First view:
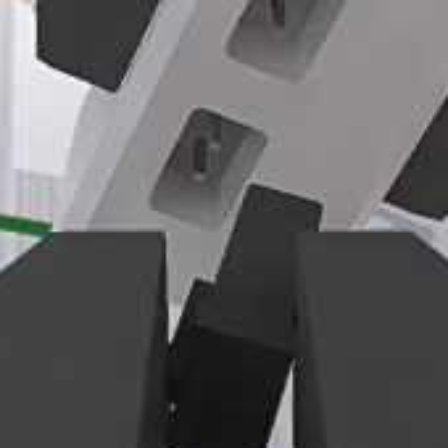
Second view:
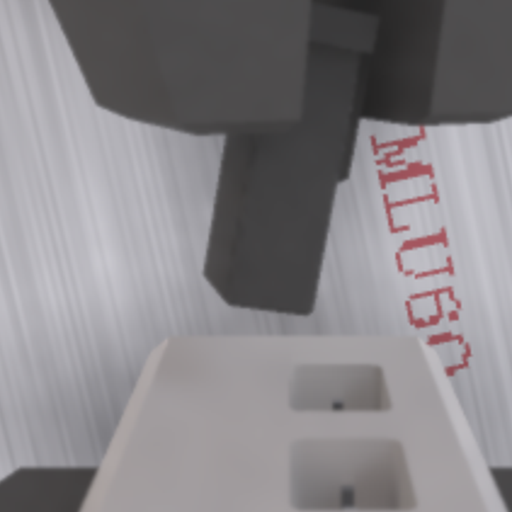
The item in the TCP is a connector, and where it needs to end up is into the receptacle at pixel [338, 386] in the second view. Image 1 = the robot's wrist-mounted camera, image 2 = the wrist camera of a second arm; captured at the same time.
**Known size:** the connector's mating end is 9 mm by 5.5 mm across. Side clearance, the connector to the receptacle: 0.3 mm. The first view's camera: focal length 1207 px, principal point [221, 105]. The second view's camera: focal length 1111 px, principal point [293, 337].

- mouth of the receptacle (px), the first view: [206, 171]
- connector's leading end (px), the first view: [272, 242]
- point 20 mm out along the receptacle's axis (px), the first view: [200, 345]
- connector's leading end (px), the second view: [254, 296]
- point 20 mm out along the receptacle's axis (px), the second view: [342, 62]
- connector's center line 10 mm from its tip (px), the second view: [282, 136]
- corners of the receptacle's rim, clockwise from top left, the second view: [290, 364], [381, 364], [393, 411], [290, 411]
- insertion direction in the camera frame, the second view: [0.00, 0.96, 0.27]
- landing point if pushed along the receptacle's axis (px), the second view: [255, 386]
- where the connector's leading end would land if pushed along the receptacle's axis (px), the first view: [270, 197]
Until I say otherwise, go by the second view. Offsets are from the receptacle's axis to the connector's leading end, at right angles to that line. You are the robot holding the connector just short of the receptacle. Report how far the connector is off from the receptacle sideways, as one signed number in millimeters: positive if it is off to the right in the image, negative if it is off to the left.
-5 mm
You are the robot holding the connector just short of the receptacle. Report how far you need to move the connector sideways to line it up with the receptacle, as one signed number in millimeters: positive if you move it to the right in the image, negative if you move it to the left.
+5 mm
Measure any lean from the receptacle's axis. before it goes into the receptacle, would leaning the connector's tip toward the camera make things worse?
yes
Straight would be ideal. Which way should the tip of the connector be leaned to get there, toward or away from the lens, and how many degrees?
Away from the lens, 4°
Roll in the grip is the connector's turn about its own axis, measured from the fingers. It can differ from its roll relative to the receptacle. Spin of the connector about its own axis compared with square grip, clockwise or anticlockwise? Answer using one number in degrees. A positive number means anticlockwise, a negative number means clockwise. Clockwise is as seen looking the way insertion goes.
-12
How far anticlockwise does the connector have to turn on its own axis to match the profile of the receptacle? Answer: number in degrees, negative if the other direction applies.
-13
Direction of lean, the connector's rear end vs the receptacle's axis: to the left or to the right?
right
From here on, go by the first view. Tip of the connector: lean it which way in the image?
Left
